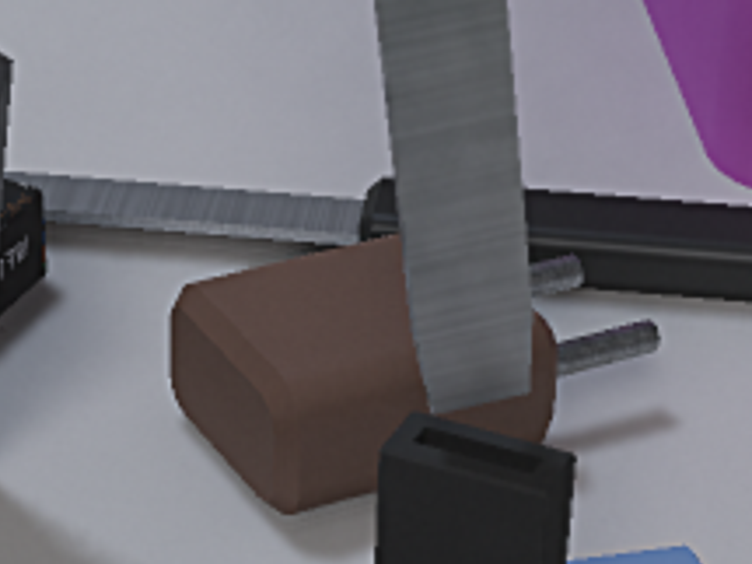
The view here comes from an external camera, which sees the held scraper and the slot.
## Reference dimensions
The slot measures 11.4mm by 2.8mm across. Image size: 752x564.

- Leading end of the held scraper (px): (479, 401)
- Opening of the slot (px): (478, 450)
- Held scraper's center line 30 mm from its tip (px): (449, 86)
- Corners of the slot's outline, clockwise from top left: (425, 426), (544, 458), (531, 474), (412, 441)
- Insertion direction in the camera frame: [-0.02, 0.76, 0.65]
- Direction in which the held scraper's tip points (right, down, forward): [0.12, 0.75, 0.65]
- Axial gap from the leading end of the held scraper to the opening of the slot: 0.40 cm
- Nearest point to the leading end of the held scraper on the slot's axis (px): (480, 410)
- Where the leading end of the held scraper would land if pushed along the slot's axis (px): (477, 440)
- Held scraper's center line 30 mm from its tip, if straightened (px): (501, 82)

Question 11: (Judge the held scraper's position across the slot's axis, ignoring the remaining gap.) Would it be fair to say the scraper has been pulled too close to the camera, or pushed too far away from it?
pushed

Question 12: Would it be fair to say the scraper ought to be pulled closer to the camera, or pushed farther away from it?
pulled

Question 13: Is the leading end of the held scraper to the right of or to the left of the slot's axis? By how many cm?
Left, 0.01 cm

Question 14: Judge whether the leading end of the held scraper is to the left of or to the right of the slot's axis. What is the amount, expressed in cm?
Left, 0.01 cm

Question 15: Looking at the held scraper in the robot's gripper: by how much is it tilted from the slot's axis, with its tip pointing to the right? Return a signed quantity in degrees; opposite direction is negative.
+8

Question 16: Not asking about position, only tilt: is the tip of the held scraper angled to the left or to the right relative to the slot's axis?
Right

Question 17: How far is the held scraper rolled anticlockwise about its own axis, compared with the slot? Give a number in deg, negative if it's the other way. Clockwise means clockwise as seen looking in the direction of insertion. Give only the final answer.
+38

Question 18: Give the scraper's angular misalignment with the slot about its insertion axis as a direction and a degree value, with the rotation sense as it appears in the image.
anticlockwise 38 deg
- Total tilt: 8°
